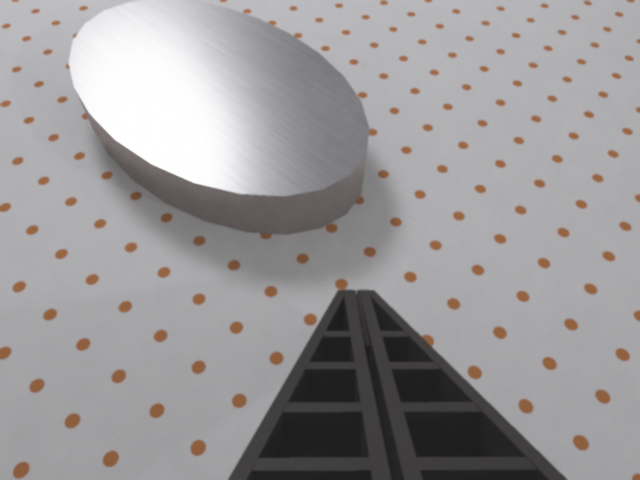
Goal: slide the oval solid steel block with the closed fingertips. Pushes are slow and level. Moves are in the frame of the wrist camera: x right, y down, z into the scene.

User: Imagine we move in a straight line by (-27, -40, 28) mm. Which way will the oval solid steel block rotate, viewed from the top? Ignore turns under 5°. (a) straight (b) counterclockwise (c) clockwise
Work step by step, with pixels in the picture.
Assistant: The push goes from (355, 321) to (257, 169).
In the picture, it goes mostly up.
The center of mass is at (215, 103). Projected to the push's height, it's at (214, 99).
The push's line passes through the center of mass.
Pushing up, through the center of mass, slides it with almost no turn.
Answer: a
